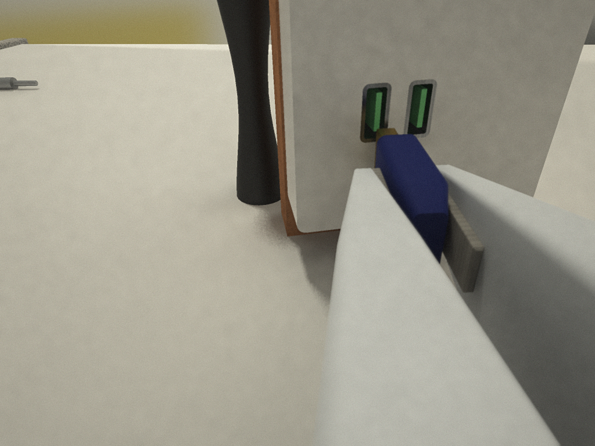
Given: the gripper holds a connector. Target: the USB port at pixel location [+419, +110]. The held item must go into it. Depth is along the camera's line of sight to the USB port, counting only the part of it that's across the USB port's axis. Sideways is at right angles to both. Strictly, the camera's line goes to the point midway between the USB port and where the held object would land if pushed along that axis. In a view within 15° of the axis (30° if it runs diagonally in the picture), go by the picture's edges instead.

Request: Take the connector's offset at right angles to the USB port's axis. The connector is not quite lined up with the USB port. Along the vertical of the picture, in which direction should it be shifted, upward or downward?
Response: Upward

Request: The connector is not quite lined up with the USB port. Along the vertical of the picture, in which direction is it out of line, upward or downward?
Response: Downward

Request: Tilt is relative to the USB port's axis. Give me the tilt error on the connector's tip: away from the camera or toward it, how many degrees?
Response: Away from the camera, 6.9°

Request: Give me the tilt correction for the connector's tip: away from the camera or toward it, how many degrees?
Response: Toward the camera, 6.9°

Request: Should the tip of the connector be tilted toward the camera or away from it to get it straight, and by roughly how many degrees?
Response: Toward the camera, 6.9°

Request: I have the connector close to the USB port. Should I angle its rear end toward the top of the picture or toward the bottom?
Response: Top

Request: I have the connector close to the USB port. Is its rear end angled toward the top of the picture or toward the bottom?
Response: Bottom

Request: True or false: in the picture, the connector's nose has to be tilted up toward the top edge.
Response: False
